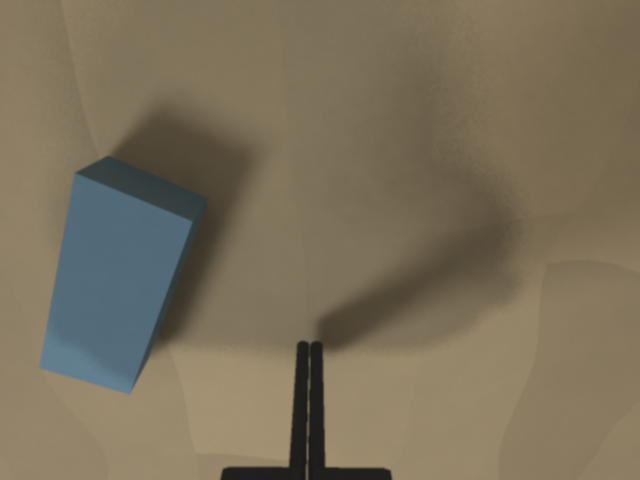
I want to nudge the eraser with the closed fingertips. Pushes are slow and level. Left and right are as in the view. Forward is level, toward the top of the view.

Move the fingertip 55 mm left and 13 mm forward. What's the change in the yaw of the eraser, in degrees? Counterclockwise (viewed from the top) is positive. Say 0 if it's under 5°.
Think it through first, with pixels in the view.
The push goes from [309, 358] to [102, 325].
In the view, it goes mostly left.
The center of mass is at [119, 287]. Projected to the push's height, it's at [123, 283].
The push's line passes below the center of mass.
Pushing left, below the center of mass, turns it clockwise.
Answer: -32
